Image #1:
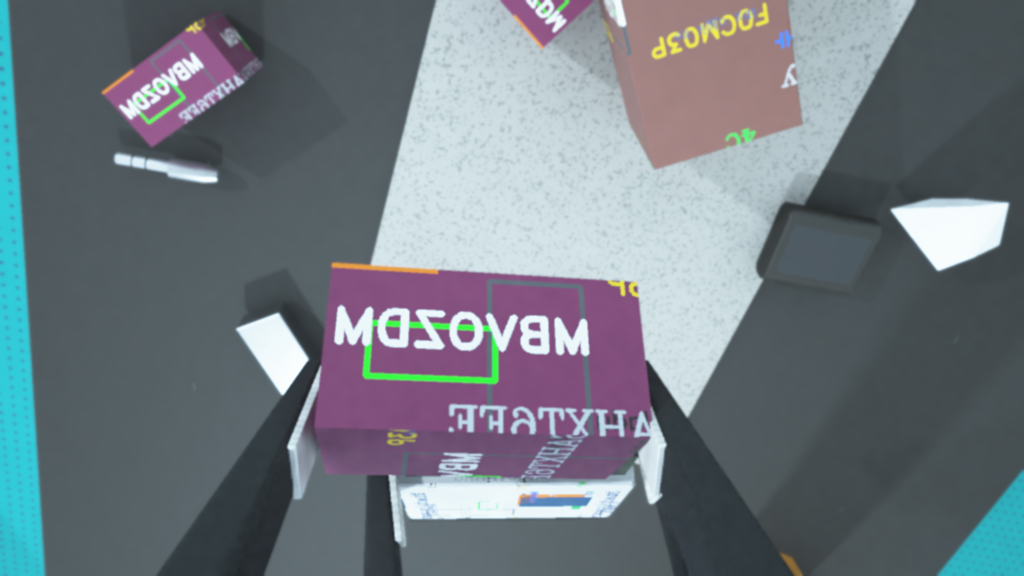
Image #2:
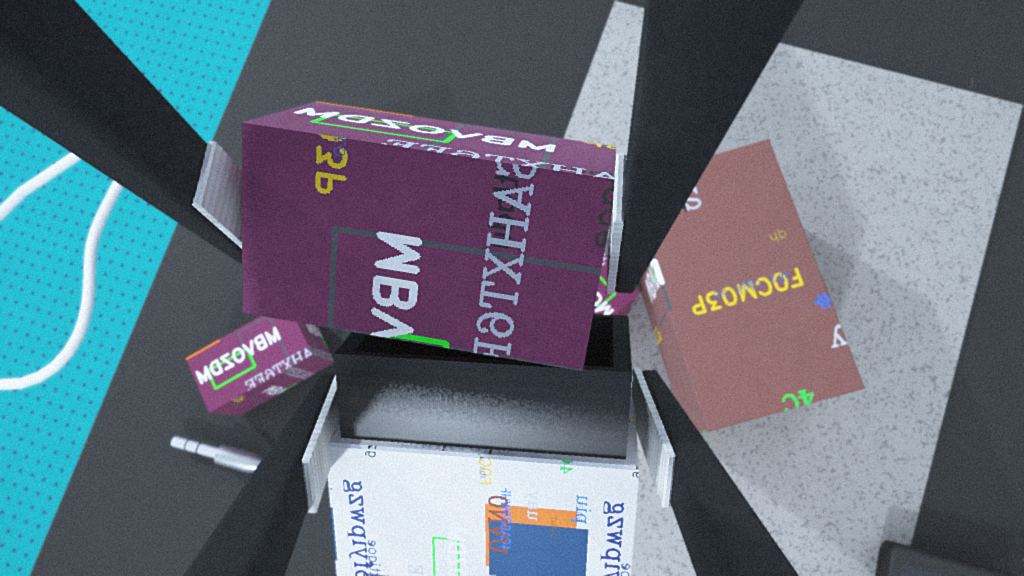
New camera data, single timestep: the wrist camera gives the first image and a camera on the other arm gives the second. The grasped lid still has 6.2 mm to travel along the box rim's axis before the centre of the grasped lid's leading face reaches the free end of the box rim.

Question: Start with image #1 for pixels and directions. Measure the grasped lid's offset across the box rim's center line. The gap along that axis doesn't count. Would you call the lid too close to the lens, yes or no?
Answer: Yes
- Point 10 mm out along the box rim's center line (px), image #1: (520, 387)
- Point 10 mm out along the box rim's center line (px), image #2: (490, 288)
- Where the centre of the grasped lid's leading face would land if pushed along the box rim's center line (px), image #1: (470, 413)
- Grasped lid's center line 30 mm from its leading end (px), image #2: (444, 161)
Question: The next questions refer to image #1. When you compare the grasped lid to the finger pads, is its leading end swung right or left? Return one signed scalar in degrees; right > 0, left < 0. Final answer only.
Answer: -7
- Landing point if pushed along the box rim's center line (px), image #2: (431, 336)
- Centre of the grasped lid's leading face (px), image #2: (430, 308)
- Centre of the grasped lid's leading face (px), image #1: (470, 405)
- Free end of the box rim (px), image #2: (490, 333)
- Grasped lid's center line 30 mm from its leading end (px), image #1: (486, 357)
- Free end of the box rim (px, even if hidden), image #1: (518, 401)
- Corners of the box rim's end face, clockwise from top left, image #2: (376, 301), (628, 315), (632, 372), (333, 353)
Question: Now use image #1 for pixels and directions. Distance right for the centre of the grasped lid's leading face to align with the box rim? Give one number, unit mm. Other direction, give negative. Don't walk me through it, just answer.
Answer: +11.5
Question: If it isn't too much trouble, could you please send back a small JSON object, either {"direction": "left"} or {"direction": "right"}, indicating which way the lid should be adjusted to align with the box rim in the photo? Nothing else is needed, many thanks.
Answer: {"direction": "right"}
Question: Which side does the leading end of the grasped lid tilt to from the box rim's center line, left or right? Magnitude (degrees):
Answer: Left, 7°
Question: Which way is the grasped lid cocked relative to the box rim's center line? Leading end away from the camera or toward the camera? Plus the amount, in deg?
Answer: Toward, 1°
